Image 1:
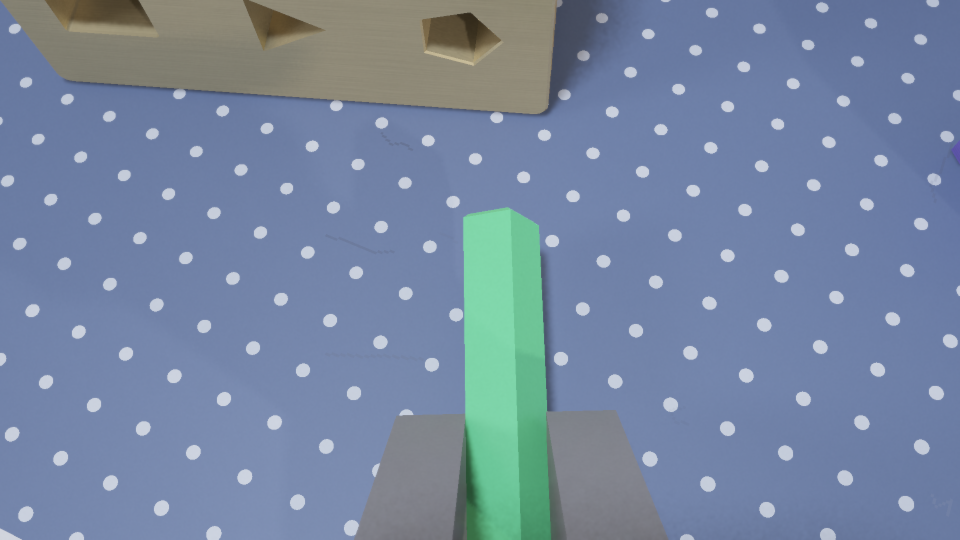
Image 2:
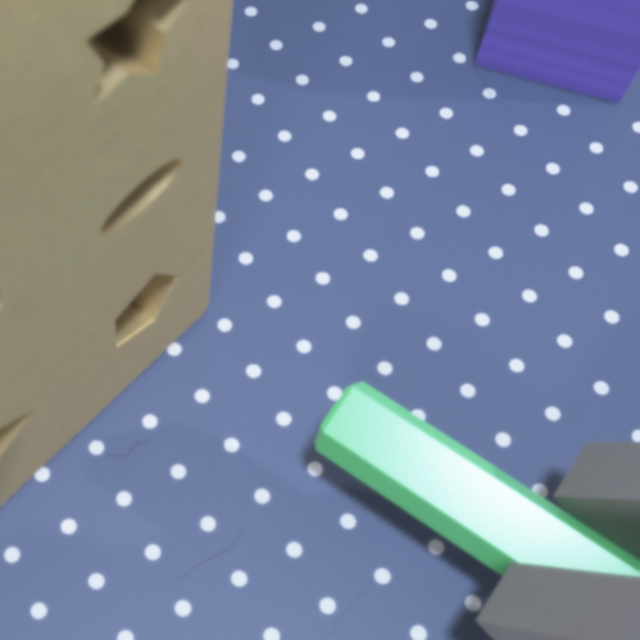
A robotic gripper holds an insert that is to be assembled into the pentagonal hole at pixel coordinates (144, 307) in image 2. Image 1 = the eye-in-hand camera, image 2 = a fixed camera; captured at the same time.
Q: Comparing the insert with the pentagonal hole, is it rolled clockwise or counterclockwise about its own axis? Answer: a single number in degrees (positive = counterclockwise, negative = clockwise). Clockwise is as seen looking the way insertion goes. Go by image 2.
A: 0
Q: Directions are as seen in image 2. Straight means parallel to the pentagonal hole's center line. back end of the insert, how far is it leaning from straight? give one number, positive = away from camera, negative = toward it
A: +3°
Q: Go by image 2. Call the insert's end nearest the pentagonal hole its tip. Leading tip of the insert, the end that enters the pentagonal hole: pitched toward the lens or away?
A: Toward the lens
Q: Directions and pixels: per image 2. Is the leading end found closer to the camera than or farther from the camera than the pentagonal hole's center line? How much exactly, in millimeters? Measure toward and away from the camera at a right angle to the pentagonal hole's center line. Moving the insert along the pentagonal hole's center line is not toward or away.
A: farther, 11.5 mm
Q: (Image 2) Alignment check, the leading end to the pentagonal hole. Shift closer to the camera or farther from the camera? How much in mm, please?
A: closer, 11.5 mm
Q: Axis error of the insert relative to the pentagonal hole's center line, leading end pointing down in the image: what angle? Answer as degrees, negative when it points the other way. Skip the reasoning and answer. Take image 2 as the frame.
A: 6
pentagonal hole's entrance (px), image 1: [458, 39]
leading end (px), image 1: [497, 221]
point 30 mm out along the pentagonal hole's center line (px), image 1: [440, 173]
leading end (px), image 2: [334, 410]
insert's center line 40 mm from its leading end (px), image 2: [539, 546]
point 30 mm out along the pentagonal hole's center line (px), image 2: [274, 416]
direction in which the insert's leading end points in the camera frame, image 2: [-0.79, -0.54, 0.29]
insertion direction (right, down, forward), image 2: [-0.72, -0.61, 0.34]
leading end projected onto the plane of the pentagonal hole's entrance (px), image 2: [186, 289]
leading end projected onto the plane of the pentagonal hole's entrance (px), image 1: [514, 66]
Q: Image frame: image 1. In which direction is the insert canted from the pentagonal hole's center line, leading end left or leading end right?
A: left
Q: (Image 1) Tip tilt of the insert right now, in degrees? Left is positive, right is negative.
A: +7°
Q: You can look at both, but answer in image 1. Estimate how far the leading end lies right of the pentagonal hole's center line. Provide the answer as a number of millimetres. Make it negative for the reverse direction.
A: 11.7
